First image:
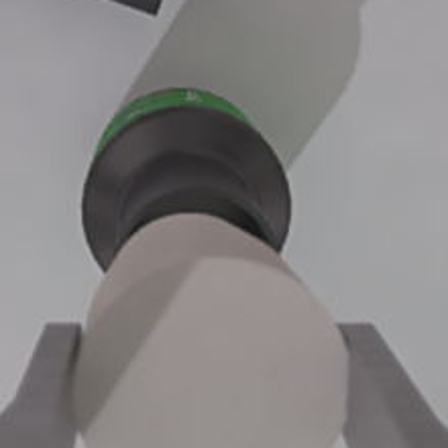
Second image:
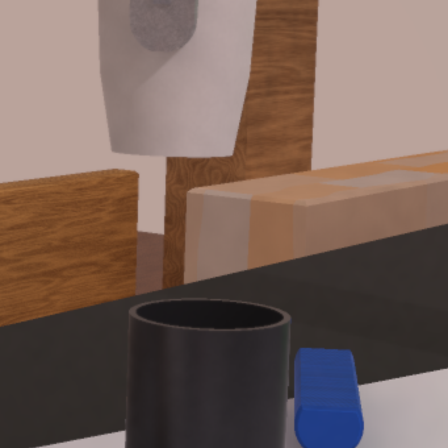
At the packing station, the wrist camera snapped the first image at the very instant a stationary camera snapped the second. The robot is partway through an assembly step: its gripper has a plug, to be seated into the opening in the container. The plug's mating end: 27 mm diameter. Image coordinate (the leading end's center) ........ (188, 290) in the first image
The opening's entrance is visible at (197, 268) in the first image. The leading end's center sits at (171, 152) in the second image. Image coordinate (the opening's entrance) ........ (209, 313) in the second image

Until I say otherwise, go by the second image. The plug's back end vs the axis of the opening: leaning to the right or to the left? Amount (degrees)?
0°
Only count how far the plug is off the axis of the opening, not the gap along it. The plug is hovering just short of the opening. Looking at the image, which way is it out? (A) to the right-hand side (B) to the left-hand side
B
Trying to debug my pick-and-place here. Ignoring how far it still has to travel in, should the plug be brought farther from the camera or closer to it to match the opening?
Farther
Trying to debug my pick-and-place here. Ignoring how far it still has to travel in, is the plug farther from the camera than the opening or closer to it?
Closer
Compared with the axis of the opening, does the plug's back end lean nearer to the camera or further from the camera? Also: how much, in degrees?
Further, 2°
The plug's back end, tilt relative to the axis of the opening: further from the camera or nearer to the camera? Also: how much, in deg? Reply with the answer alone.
Further, 2°
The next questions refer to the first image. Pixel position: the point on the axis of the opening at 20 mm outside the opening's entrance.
(205, 313)
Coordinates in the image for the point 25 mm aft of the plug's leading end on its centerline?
(209, 374)
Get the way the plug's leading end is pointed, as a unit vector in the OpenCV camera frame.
[-0.07, -0.17, 0.98]
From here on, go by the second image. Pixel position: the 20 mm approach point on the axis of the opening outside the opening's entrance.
(213, 205)
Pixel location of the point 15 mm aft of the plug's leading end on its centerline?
(174, 69)
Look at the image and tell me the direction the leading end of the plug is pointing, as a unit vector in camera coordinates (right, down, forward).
[-0.03, 1.00, 0.09]
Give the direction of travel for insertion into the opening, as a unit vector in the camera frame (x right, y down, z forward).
[-0.03, 0.99, 0.13]
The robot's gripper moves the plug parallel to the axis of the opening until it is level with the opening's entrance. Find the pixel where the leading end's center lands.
(166, 314)
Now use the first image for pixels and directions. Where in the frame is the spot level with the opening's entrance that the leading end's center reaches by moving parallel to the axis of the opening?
(179, 228)
